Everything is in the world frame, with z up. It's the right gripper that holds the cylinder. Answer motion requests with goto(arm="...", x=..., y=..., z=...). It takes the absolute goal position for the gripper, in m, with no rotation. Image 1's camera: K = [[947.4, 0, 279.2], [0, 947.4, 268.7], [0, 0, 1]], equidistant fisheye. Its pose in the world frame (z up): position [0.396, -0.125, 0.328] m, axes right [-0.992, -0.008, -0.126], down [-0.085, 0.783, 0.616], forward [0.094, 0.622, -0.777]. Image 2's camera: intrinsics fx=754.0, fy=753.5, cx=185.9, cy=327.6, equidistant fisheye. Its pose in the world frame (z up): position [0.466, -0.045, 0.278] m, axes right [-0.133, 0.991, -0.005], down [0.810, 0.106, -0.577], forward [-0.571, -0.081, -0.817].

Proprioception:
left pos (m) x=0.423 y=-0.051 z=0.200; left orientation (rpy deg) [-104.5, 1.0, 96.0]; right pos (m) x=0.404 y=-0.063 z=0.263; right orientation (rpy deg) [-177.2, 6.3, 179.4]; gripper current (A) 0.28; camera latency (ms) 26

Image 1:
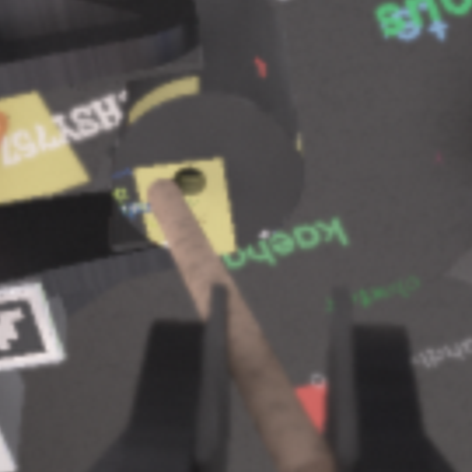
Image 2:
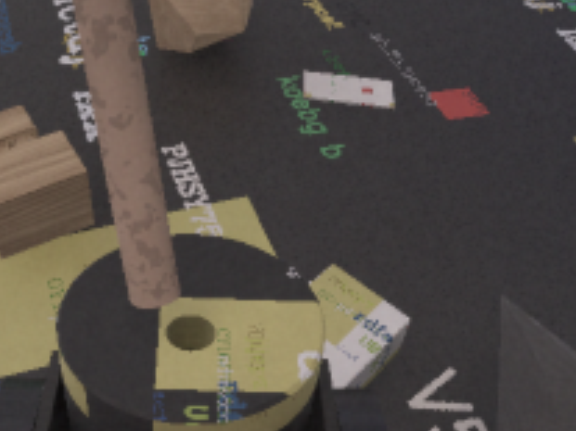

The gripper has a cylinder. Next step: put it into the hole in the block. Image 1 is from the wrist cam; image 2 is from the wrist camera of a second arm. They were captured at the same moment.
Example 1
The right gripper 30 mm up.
goto(arm="right", x=0.404, y=-0.063, z=0.293)
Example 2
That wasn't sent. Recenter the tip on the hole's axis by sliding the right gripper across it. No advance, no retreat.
goto(arm="right", x=0.401, y=-0.060, z=0.262)
